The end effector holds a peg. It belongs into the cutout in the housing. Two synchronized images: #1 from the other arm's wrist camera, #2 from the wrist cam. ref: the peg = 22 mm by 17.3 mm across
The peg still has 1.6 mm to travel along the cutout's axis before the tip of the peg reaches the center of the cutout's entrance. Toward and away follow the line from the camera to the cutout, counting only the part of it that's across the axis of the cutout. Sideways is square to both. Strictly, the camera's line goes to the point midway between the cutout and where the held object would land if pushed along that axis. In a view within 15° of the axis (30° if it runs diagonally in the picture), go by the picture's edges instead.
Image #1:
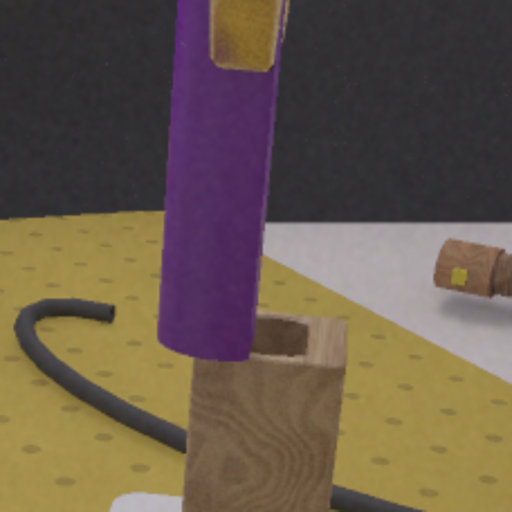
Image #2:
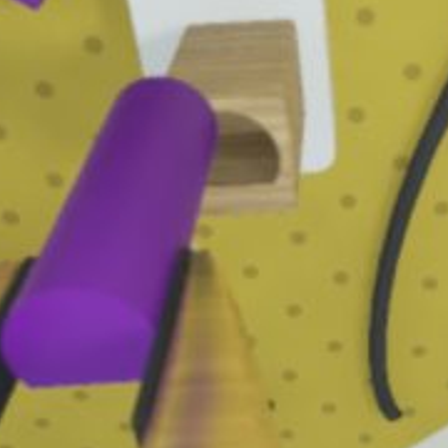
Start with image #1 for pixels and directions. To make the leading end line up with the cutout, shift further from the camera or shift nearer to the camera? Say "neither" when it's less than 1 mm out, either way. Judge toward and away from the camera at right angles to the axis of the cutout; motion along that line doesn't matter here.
further
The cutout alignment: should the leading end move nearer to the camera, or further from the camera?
further
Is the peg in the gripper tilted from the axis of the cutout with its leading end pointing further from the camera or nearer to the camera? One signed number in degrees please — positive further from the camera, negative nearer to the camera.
-0.7
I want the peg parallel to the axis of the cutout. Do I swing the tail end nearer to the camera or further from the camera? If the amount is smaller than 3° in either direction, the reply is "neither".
neither
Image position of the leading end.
x=217, y=340
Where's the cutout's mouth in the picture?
x=274, y=334
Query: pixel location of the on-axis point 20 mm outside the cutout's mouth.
x=283, y=232
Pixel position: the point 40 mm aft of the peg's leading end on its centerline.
x=235, y=119
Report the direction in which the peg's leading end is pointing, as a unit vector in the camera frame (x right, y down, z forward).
[-0.10, 0.93, 0.35]
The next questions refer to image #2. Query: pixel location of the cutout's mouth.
x=226, y=160
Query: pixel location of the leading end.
x=164, y=125
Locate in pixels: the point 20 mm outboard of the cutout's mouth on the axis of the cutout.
x=214, y=210
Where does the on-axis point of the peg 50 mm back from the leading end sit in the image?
x=113, y=266
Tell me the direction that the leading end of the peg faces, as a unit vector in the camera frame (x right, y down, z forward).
[-0.05, -0.56, 0.83]
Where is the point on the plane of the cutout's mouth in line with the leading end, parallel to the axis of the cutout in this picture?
x=165, y=122
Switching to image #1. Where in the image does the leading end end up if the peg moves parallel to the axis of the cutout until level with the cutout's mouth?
x=217, y=348
